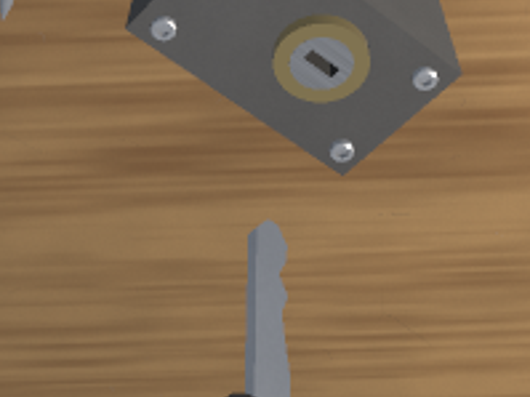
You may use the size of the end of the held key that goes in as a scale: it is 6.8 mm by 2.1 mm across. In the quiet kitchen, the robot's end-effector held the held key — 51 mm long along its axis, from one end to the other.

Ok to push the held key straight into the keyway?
Not yet. Move the held key 10.7 mm to the right and 1.3 mm toward the viewer. Then guide it straight in.
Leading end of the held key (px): [268, 225]
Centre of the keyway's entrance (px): [321, 63]
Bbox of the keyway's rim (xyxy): [303, 49, 339, 77]
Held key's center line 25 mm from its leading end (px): [269, 374]
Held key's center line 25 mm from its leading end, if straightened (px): [269, 374]
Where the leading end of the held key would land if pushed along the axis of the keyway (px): [268, 71]
